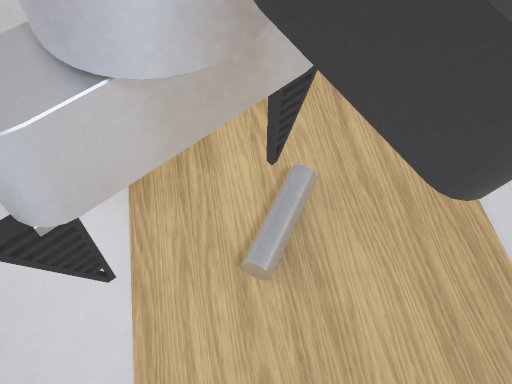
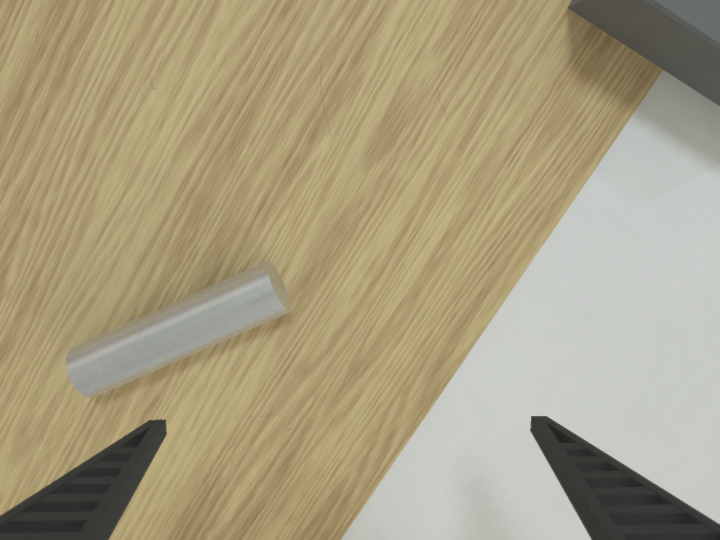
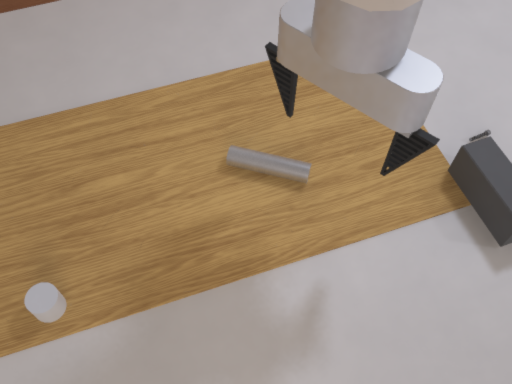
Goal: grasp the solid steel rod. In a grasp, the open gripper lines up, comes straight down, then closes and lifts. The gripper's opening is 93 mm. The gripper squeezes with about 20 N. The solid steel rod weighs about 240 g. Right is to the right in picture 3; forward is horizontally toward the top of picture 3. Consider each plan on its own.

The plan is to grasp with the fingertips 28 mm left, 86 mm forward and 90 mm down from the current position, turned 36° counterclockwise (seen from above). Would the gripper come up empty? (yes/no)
yes

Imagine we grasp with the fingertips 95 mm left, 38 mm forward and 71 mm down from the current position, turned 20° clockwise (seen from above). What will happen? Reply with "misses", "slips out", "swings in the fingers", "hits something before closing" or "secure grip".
misses

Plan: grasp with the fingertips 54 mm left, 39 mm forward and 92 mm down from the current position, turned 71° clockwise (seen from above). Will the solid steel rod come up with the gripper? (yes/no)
yes
